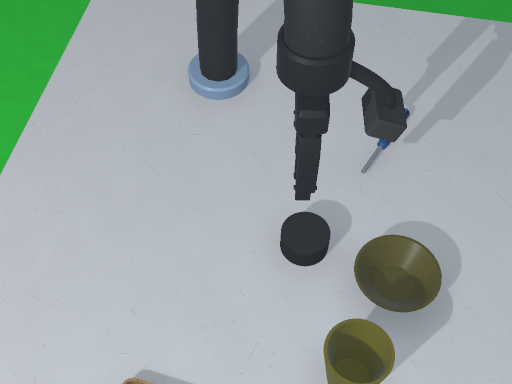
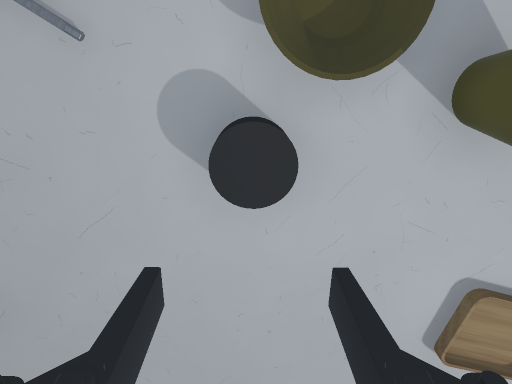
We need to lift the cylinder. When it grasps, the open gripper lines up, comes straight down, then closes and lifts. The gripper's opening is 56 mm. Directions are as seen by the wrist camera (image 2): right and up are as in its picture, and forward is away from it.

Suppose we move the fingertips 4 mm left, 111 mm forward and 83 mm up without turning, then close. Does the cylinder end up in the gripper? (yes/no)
no

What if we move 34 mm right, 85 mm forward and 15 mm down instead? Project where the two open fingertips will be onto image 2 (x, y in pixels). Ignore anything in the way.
(261, 269) and (353, 269)

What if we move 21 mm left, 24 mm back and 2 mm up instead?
(52, 306) and (270, 306)

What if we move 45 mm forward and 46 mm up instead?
(191, 162) and (307, 164)

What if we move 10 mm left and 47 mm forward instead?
(170, 257) and (286, 257)

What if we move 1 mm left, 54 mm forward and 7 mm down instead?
(193, 269) and (303, 269)

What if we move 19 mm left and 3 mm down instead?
(104, 296) and (273, 296)

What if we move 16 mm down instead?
(162, 336) and (330, 335)
